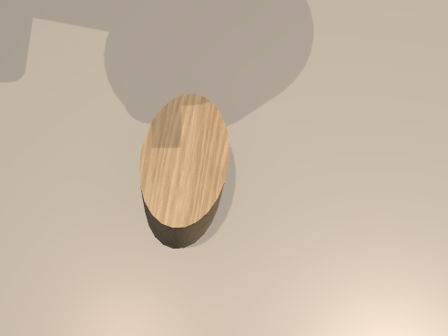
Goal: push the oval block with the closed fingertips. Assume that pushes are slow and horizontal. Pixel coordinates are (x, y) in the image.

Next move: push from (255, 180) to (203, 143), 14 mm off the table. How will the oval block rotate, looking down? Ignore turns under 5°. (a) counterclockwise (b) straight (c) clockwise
a
